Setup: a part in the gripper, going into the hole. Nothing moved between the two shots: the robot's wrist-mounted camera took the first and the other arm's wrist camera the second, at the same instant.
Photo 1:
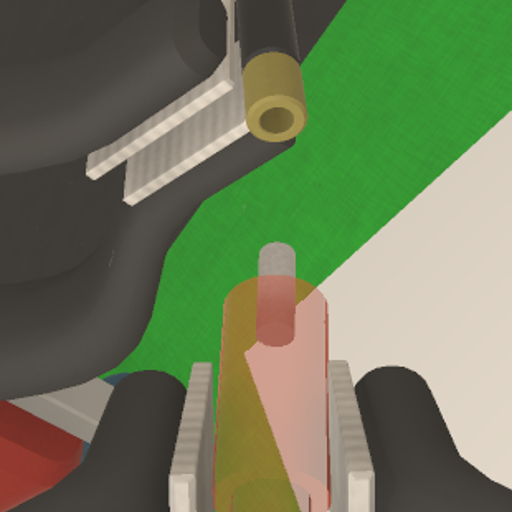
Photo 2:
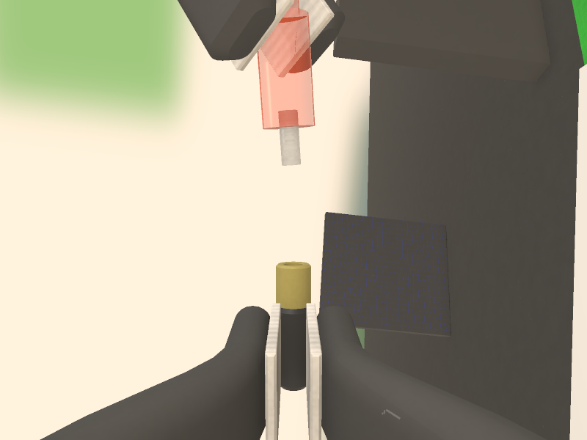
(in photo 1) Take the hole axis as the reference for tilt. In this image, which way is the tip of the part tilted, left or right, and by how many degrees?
Right, 5 degrees
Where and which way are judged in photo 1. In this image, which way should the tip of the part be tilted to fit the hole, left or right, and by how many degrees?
Left, 5 degrees
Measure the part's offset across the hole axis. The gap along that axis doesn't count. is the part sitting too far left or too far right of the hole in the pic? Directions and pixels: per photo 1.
too far left
